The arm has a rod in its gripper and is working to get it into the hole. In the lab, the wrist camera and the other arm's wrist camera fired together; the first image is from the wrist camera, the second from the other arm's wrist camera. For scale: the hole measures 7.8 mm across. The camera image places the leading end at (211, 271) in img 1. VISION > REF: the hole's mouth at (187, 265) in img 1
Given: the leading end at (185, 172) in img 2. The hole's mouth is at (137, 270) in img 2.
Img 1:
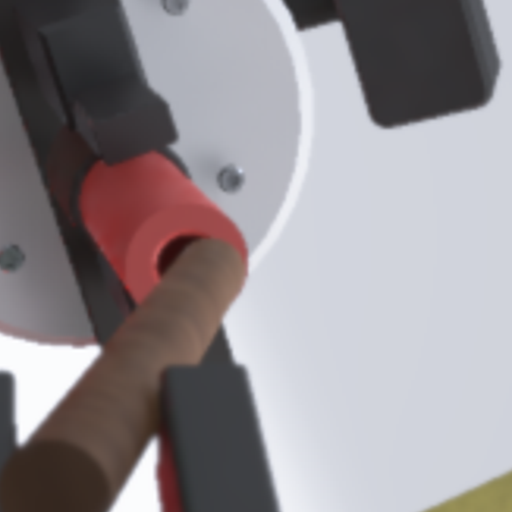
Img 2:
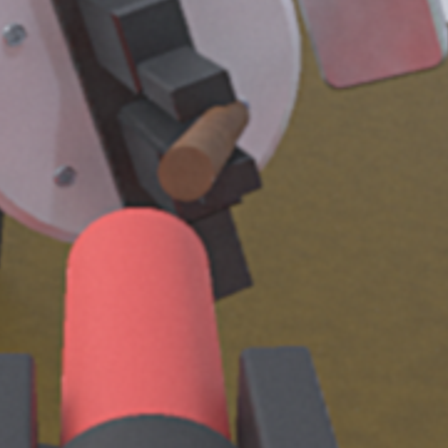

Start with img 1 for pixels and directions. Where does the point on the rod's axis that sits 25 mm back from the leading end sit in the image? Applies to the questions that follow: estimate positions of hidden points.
(177, 320)
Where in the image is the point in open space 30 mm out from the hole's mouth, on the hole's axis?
(244, 333)
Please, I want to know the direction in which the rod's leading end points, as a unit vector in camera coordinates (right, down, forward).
[0.26, -0.16, 0.95]
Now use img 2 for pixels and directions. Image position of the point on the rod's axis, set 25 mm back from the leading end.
(204, 149)
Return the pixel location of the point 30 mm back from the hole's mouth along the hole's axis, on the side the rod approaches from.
(132, 156)
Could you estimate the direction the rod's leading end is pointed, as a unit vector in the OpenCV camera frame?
[-0.17, 0.18, -0.97]
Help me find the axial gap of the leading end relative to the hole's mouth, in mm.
27.3
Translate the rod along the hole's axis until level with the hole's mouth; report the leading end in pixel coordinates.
(199, 278)
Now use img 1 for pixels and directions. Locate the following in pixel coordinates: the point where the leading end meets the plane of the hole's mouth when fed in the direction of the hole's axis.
(162, 216)
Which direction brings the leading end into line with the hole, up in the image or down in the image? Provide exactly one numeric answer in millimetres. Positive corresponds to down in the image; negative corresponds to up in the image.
6.2
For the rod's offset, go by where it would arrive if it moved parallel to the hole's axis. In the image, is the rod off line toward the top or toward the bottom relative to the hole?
Toward the top
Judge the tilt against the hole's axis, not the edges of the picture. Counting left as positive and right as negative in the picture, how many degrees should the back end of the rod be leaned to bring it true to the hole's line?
-20°
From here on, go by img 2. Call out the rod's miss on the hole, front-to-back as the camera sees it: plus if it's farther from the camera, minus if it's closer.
+1.7 mm
